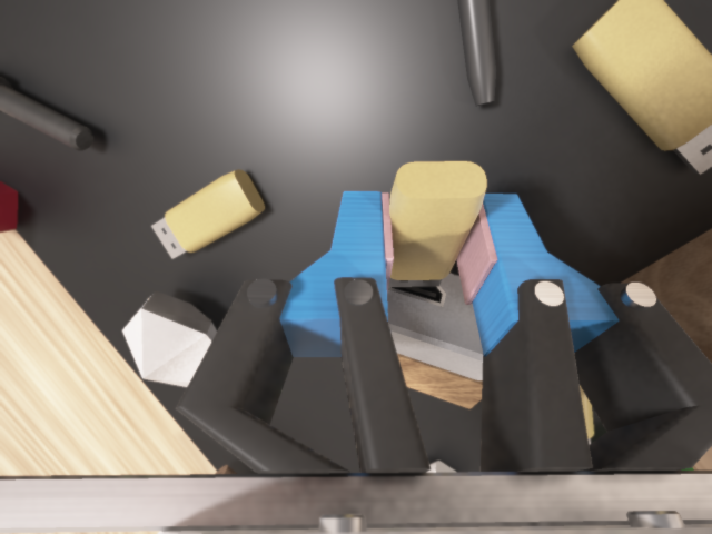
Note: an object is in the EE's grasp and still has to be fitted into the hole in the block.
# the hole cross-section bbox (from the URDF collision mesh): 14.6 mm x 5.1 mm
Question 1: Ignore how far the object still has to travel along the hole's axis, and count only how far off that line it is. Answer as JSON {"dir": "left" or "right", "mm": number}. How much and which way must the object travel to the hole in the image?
{"dir": "right", "mm": 1.8}
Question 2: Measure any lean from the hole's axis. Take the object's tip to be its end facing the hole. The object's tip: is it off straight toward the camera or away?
Away, by 9.8°.
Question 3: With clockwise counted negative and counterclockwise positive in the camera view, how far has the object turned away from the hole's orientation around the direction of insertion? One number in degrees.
+19.9°
